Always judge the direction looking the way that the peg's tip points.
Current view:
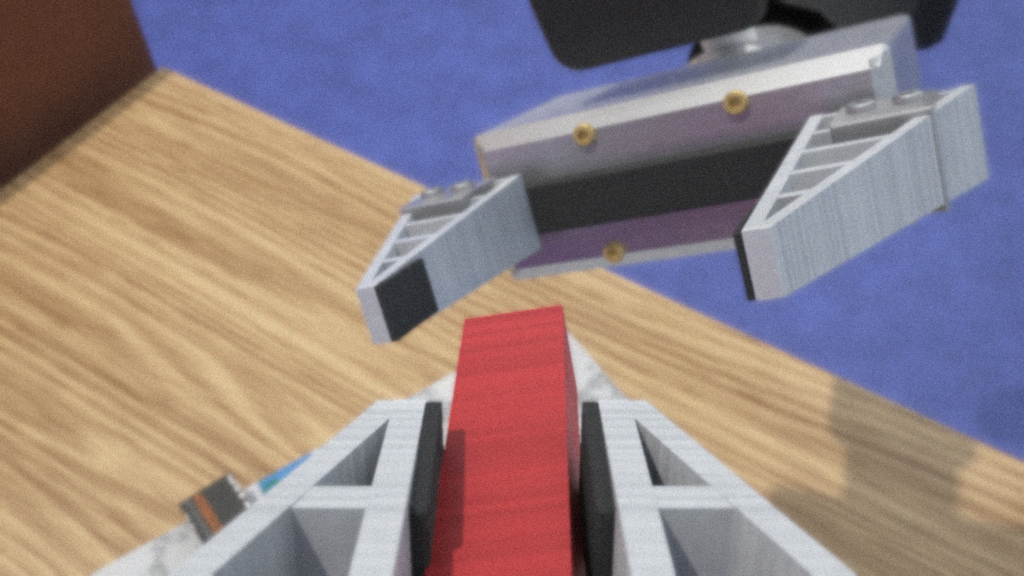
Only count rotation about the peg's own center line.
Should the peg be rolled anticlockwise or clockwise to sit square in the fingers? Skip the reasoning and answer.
Clockwise
